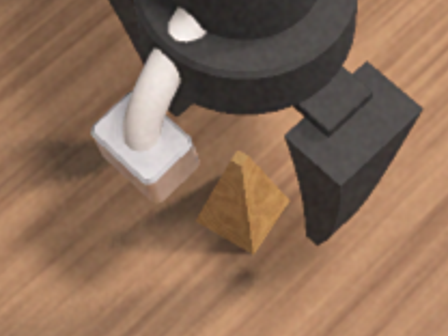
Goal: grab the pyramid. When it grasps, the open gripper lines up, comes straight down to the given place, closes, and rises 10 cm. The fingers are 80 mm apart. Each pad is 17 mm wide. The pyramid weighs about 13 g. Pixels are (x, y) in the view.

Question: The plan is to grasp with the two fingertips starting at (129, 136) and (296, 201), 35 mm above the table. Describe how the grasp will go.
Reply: It's held firmly, and lifts cleanly.
